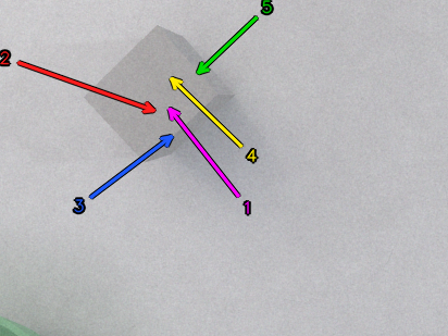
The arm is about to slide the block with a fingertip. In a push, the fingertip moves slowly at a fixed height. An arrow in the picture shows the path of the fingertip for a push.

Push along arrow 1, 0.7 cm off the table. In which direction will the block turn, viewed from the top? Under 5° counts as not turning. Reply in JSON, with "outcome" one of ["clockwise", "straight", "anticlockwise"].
{"outcome": "clockwise"}
